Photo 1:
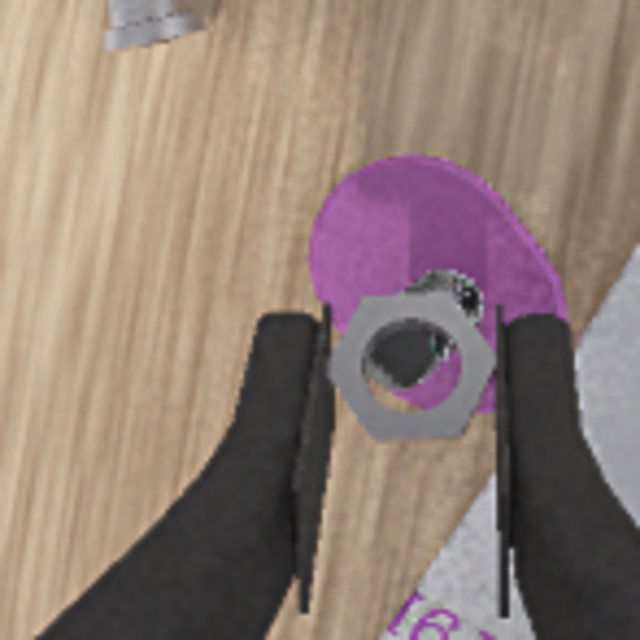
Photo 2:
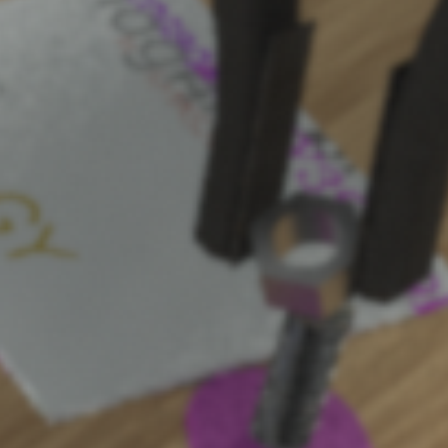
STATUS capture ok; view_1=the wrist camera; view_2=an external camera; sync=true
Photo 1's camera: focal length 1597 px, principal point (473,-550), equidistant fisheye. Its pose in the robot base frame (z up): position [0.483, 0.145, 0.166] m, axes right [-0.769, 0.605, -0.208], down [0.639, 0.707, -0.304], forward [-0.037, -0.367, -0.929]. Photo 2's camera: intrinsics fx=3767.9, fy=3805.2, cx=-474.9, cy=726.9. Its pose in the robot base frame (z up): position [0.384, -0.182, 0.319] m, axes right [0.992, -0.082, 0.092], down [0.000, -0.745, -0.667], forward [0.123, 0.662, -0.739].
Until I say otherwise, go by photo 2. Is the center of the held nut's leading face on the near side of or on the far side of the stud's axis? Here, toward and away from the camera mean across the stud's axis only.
Far side

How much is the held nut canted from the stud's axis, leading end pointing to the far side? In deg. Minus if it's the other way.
18

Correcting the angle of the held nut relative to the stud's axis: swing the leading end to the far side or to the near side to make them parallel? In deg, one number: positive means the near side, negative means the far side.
18
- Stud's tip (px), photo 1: (393,352)
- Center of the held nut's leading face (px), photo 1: (414,372)
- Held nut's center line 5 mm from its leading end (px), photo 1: (412,367)
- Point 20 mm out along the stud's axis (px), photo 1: (328,408)
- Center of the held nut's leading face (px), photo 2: (312,271)
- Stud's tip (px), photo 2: (322,304)
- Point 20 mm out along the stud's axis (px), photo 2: (365,175)
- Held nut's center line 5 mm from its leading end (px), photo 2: (308,247)
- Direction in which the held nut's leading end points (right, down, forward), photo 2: [0.27, 0.49, 0.83]
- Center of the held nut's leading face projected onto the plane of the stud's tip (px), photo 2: (306,290)
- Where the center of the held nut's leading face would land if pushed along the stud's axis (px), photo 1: (422,365)

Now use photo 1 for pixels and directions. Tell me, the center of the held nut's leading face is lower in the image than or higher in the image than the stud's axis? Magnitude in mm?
1.1 mm lower

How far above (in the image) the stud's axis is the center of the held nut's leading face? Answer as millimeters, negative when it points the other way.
-1.1

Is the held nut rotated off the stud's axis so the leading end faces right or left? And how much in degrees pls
11° left

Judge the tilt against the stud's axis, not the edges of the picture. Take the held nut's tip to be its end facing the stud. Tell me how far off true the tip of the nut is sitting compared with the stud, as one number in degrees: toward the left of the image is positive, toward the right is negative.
11°
